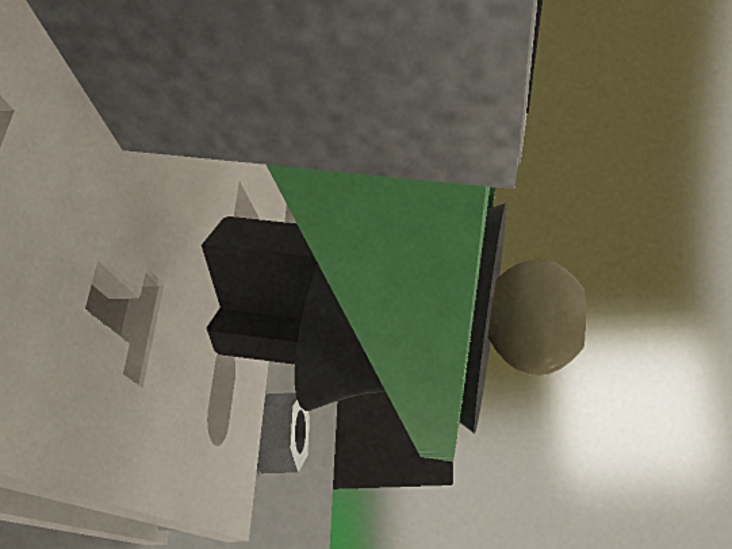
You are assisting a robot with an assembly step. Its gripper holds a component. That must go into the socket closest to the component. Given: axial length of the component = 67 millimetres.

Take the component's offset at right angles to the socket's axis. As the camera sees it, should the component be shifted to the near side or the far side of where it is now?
the near side

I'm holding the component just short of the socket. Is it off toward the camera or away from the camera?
It's off away from the camera.

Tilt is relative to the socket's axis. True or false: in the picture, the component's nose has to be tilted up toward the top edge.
False

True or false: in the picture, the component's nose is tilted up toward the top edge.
True

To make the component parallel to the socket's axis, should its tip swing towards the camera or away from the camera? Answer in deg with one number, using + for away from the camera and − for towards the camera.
-6.0

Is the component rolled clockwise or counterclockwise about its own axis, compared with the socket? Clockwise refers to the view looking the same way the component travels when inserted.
Clockwise

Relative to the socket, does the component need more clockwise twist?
No.

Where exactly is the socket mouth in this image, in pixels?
(125, 310)

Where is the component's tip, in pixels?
(224, 275)

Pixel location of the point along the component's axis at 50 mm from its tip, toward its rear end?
(488, 306)

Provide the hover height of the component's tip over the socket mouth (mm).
18 mm

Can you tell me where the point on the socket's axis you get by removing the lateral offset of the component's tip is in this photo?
(221, 307)

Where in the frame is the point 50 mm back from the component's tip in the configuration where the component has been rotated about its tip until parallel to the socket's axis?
(489, 267)

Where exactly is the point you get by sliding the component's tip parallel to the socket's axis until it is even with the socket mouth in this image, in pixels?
(131, 278)

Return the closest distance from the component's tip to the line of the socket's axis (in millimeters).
6 mm
